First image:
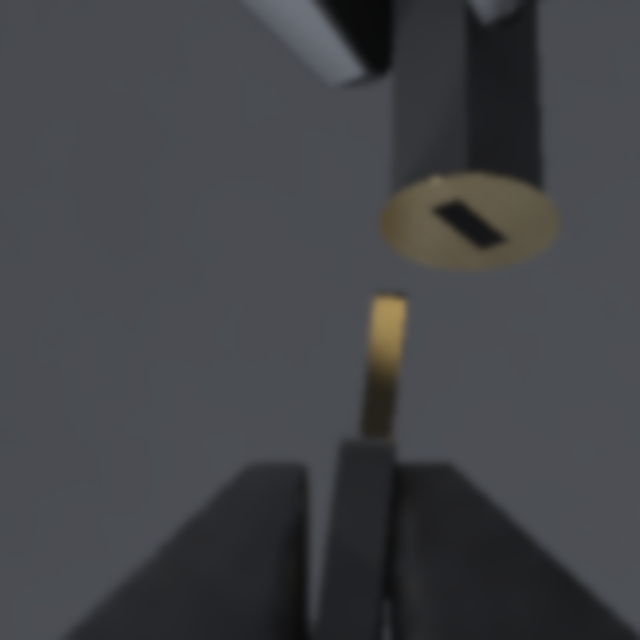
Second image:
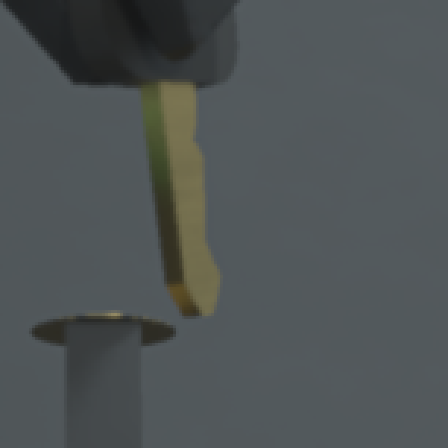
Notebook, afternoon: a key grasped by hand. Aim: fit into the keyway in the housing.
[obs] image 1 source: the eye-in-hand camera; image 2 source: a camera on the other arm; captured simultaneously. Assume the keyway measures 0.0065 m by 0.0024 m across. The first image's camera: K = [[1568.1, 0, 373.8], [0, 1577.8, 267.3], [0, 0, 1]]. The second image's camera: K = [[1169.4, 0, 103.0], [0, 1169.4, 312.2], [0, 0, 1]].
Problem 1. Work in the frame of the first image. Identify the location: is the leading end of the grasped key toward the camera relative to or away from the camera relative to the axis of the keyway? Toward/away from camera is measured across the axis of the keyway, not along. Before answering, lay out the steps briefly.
The first image: tip at (392, 301), keyway at (470, 224)
The second image: tip at (198, 315), keyway at (103, 333)
Let g be the gap along the axis, d the offset away from the first image's camera, and s the offset to the right in the first image
s ≈ -5.3 mm
In the first image it looks 5.3 mm out along the axis: 0.85 g + 0.52 d + 0.02 s = 5.3
In the second image it looks 1.5 mm out along the axis: 0.97 g - 0.19 d - 0.13 s = 1.5
Solving: g = 2.2 mm, d = 6.8 mm
Final answer: Away
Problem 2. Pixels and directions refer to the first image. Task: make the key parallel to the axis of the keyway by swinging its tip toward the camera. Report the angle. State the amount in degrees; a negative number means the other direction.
19
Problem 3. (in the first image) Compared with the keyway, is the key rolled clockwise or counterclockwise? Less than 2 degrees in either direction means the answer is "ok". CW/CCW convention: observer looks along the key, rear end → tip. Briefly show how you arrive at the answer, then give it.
Across its tip, its midline runs from (377, 300) to (406, 302)
Matched to the keyway, that would run from (380, 307) to (404, 296)
So it's rolled about 36° clockwise
Final answer: Clockwise
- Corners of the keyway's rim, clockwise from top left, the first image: (427, 208), (458, 197), (511, 240), (480, 250)
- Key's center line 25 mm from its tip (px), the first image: (359, 596)
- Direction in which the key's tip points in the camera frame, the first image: [0.08, -0.66, 0.75]
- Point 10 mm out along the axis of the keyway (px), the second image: (103, 218)
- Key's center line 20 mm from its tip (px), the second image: (167, 82)
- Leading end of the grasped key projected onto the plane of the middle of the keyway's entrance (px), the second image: (198, 340)
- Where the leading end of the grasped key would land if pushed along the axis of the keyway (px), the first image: (392, 274)
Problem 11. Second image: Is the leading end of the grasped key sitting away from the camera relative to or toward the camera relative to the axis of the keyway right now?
Away
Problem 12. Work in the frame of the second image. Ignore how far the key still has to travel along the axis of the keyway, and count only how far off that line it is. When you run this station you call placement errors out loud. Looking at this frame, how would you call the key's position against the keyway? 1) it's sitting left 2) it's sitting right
2
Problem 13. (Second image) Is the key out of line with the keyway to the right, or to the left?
right
